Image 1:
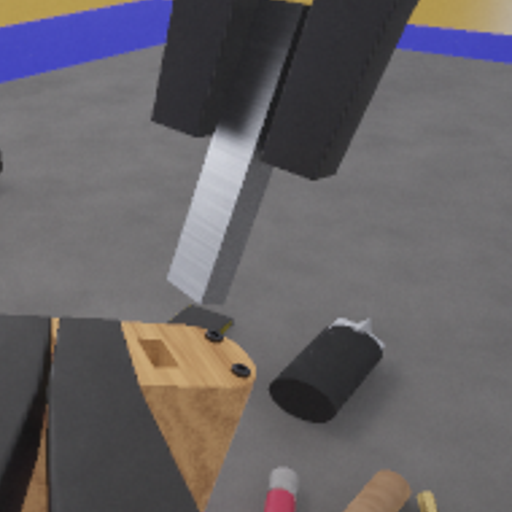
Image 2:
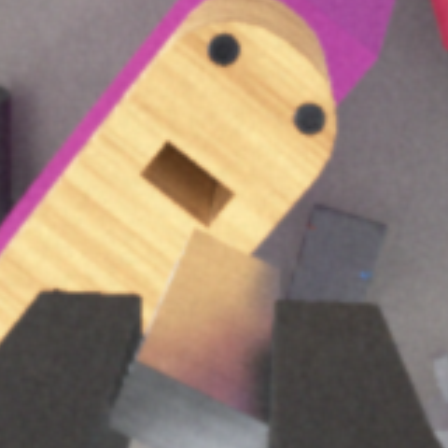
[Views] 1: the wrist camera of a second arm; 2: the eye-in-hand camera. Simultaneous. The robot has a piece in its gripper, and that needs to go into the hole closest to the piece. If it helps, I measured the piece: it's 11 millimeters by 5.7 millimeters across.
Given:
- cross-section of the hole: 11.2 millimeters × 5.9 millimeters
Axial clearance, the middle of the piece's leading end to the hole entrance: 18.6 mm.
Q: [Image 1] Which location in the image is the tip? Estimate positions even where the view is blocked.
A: x=194, y=292
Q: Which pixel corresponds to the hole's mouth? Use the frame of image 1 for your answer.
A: x=158, y=353
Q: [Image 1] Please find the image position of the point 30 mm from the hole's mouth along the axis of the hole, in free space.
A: x=198, y=220
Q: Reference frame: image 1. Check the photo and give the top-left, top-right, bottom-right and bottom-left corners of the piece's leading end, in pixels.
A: x=166, y=279, x=190, y=280, x=224, y=305, x=200, y=304
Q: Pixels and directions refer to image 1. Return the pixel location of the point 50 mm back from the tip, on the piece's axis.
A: x=290, y=11
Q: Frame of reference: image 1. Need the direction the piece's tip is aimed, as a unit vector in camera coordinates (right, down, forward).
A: [-0.25, 0.89, 0.39]
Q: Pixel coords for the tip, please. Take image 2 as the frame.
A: x=226, y=270
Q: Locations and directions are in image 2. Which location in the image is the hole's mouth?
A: x=187, y=184
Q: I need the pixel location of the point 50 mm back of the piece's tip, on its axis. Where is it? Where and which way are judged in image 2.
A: x=188, y=420
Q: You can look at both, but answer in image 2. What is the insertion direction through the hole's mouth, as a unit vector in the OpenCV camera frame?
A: [0.03, -0.34, 0.94]
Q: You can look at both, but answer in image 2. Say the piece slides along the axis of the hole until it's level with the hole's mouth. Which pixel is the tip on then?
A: x=232, y=225
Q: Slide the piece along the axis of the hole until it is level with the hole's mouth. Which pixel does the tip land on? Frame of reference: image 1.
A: x=168, y=374
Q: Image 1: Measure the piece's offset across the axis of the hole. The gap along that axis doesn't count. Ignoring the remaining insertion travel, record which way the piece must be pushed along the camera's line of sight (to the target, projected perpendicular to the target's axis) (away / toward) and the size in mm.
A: Away, 7.1 mm
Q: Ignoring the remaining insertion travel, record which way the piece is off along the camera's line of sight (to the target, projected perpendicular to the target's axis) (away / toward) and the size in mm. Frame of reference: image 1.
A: Toward, 7.1 mm
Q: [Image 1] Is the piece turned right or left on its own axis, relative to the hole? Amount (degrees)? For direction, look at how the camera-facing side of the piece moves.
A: right, 12°
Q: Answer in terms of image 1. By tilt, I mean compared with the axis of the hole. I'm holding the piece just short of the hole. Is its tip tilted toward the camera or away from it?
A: Toward the camera.
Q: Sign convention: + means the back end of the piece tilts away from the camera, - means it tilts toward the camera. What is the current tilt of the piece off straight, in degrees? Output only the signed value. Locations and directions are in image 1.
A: +5
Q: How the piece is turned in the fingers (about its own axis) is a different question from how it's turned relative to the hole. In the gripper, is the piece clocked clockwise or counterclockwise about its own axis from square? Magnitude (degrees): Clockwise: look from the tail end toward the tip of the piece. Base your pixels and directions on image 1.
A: clockwise, 25°
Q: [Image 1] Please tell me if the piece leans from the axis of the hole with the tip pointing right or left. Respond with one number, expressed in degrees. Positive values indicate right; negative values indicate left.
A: -1
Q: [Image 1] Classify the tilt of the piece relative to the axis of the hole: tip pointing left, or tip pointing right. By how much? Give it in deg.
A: left, 1°
